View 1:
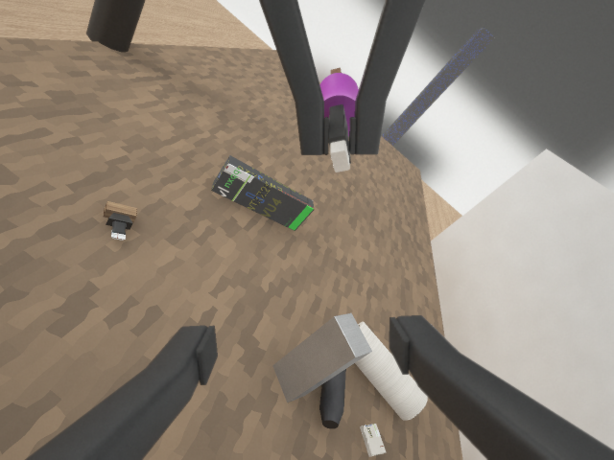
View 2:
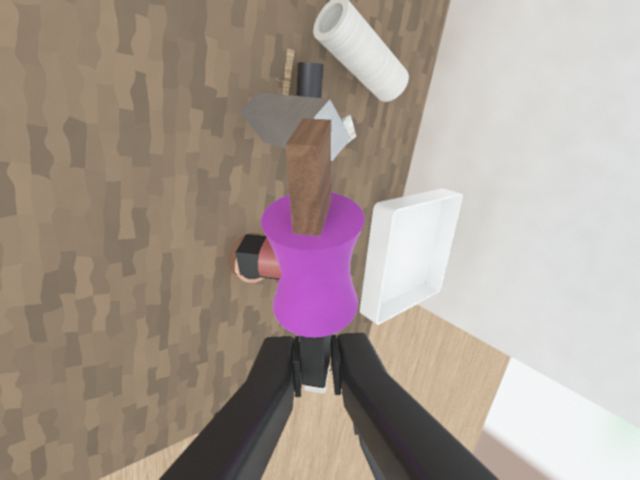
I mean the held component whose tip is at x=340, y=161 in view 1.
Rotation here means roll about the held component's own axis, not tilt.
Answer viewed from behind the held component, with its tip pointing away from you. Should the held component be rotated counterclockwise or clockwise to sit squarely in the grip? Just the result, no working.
Counterclockwise
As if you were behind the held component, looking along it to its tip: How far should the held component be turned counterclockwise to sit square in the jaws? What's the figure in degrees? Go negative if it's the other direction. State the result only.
13
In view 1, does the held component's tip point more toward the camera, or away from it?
Toward
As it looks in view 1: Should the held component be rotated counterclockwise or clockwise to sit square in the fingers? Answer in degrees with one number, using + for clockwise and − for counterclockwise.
13
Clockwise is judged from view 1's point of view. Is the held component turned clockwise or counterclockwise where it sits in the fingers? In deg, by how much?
Counterclockwise, 13 degrees
